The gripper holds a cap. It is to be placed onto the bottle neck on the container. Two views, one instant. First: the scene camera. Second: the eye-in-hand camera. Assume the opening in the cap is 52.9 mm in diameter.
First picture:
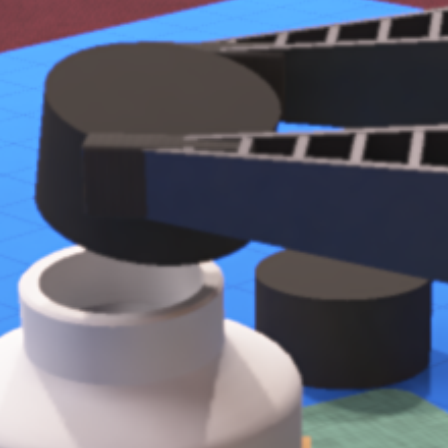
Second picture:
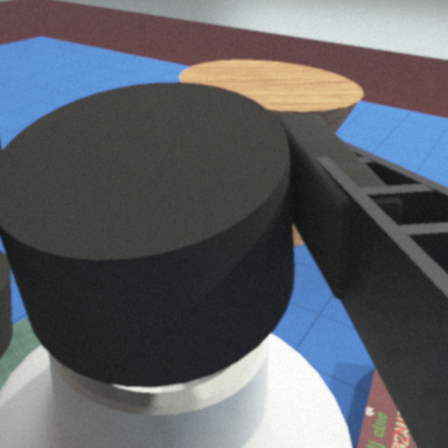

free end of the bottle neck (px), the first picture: (121, 278)
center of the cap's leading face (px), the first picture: (148, 205)
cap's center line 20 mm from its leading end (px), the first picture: (157, 133)
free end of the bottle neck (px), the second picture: (156, 322)
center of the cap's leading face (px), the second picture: (156, 268)
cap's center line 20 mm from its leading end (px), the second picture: (142, 194)
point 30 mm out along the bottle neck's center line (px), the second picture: (151, 210)
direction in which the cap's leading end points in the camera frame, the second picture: [0.17, 0.87, 0.47]
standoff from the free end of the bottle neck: 20.1 mm
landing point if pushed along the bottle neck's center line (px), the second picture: (160, 345)
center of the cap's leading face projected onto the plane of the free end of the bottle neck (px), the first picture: (151, 279)
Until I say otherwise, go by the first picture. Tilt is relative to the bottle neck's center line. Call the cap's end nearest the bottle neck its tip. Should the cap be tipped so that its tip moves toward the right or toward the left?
Its tip should move toward the right.
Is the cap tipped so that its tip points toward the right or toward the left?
Its tip points toward the left.
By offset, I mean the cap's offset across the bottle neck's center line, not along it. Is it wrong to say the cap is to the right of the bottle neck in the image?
No
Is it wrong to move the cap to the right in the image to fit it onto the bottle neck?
Yes
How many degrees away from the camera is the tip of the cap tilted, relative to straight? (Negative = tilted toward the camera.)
8°
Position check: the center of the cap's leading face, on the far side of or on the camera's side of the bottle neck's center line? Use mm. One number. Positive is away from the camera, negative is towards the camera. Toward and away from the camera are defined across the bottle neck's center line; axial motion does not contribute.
-1.1
